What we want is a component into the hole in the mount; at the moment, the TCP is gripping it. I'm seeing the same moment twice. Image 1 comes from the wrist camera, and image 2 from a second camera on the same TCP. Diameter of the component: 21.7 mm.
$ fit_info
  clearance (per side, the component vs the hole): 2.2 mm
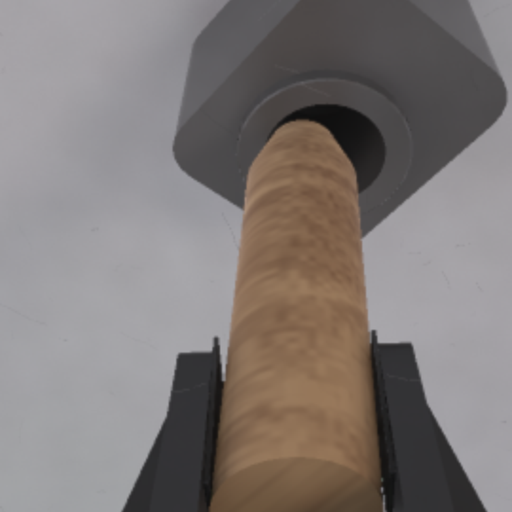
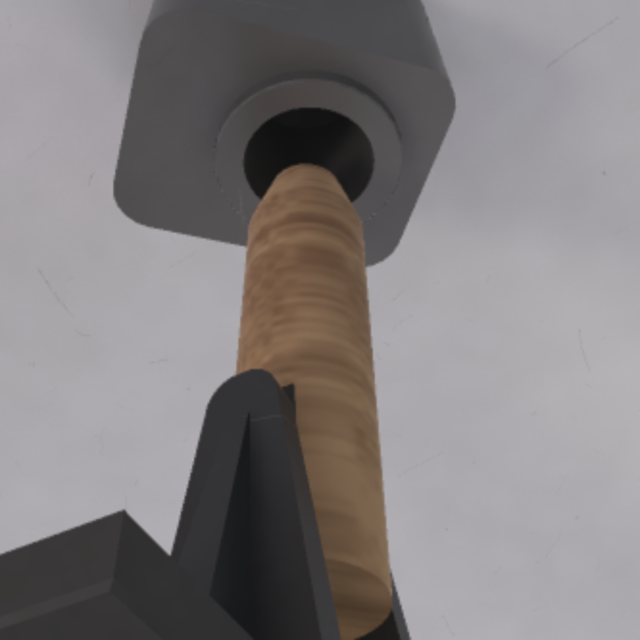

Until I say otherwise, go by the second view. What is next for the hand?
Swing the component's tail end 2° nearer to the camera, pivoting on its tip. Move the component 6 mm nearer to the camera. Then guide it straight in.
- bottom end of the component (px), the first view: (302, 148)
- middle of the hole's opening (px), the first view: (325, 155)
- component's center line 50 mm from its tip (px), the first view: (299, 319)
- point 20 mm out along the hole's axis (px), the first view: (329, 215)
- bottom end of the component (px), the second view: (305, 192)
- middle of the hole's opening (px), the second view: (309, 164)
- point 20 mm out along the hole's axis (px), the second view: (311, 225)
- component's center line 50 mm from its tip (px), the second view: (305, 388)
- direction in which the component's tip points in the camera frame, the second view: [-0.01, -0.59, 0.80]
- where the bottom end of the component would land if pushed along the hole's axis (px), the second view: (305, 187)
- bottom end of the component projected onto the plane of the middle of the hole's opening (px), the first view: (302, 144)
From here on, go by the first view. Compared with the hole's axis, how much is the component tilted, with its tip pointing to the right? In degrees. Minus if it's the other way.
1
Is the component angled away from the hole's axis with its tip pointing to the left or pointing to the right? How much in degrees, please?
right, 1°
